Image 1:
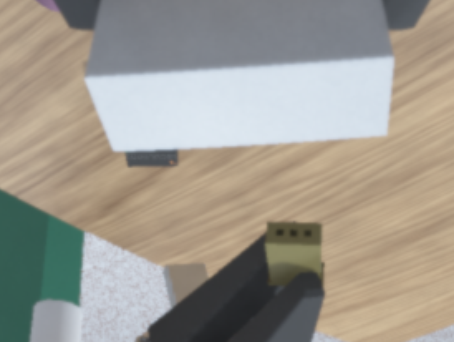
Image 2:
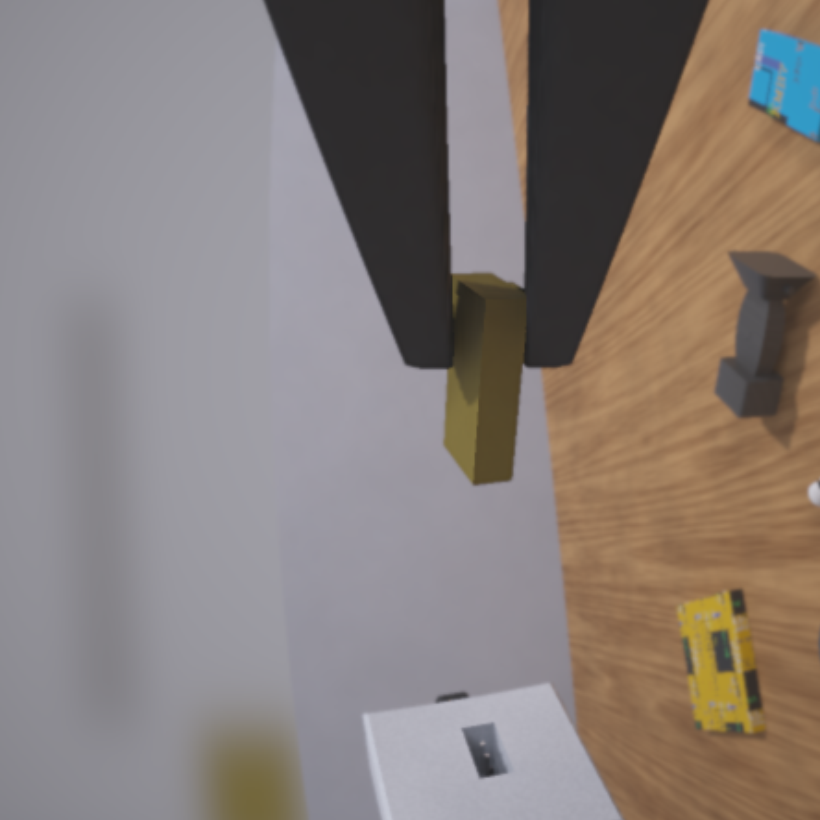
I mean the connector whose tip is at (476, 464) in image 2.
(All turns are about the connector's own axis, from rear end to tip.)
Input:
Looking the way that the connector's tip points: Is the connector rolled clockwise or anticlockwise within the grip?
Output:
Anticlockwise
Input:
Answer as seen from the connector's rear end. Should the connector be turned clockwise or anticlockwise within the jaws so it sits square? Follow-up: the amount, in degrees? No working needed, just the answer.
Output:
Clockwise, 21°
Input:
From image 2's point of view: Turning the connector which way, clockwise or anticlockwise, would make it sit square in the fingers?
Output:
Clockwise
